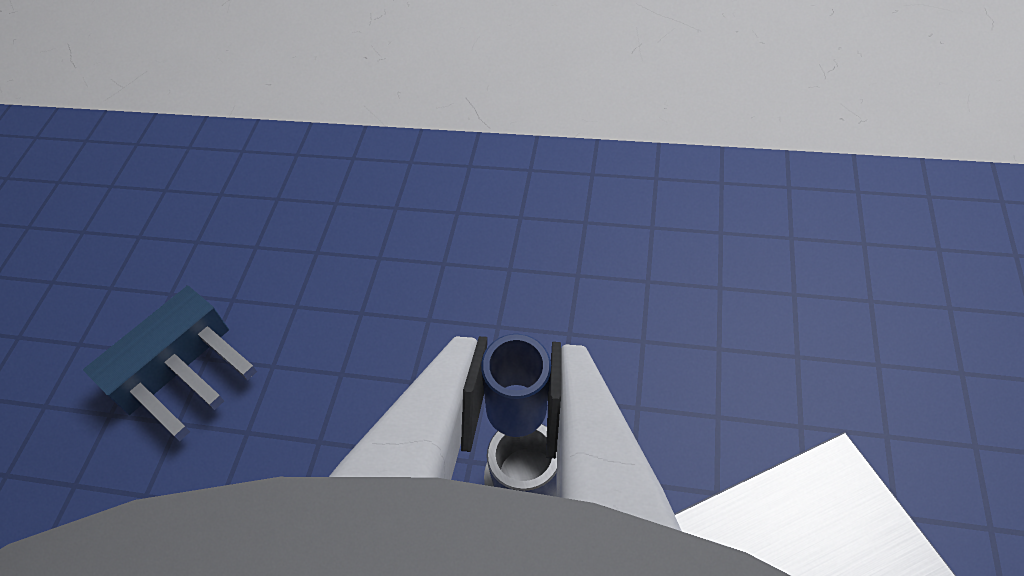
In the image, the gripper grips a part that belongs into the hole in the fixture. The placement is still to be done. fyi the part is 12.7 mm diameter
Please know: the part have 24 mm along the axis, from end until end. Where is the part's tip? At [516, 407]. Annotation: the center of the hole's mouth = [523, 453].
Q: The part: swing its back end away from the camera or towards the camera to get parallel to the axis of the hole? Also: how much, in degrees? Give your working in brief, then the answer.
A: If it were straight, the part would be seen about 27° from end-on
It's seen about 19° from end-on
Its back end leans 27 - 19 = 8° towards the camera, so its tip points away from the camera
So: away, 8°
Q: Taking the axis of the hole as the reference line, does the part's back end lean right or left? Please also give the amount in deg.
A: right, 3°
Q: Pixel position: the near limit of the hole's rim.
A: [528, 480]
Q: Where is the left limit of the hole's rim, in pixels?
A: [495, 458]
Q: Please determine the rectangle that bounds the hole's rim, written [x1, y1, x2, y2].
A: [495, 427, 552, 480]
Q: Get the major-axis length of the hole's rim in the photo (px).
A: 57 px
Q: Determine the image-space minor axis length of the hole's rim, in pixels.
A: 53 px
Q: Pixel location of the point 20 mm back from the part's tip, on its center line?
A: [516, 372]
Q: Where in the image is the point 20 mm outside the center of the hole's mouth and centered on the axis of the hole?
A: [517, 415]
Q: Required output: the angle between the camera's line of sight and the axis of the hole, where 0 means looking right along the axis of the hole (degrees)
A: 23°
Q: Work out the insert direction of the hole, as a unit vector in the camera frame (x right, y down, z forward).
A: [0.08, 0.58, 0.81]
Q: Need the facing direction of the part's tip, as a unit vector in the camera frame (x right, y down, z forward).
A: [0.01, 0.46, 0.89]
